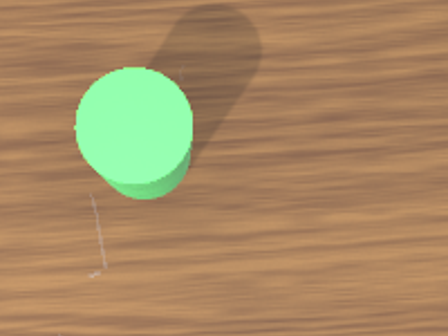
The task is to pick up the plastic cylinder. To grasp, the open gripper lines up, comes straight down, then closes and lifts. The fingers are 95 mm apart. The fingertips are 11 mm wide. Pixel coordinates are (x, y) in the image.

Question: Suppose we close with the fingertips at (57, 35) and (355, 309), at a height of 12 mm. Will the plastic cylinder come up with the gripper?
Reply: Yes
